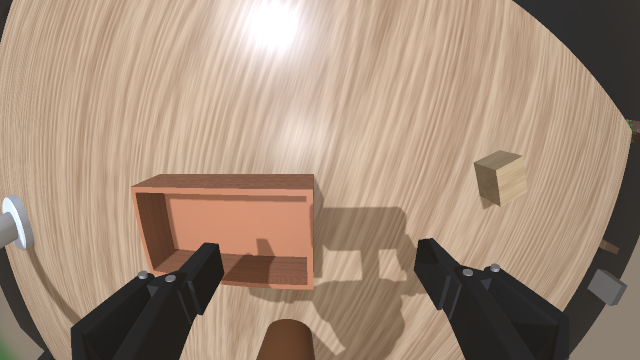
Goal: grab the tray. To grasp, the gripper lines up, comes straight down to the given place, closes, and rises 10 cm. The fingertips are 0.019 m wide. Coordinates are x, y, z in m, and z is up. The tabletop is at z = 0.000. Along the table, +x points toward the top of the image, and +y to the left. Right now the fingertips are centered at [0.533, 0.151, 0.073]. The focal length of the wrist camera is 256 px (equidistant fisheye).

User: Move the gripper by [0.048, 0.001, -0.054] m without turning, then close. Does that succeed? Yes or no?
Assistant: No

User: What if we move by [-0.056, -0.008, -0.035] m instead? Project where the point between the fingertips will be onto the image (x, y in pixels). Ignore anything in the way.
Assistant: [329, 299]
